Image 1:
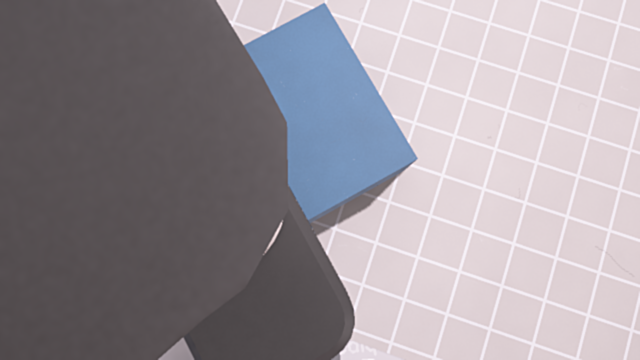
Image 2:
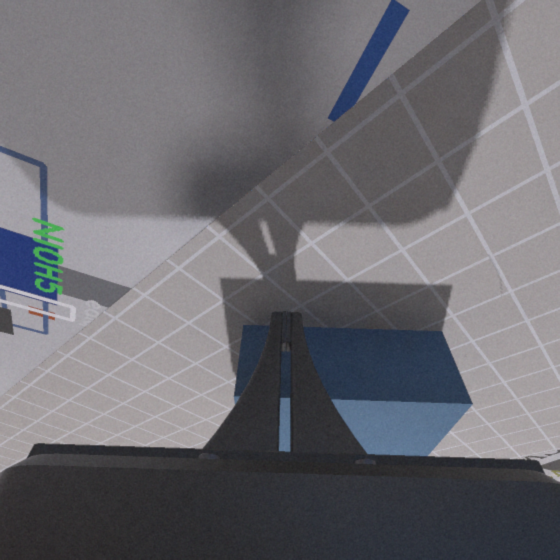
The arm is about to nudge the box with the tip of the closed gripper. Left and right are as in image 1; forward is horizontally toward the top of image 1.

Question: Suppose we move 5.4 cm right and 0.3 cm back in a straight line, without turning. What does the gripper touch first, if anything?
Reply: The box
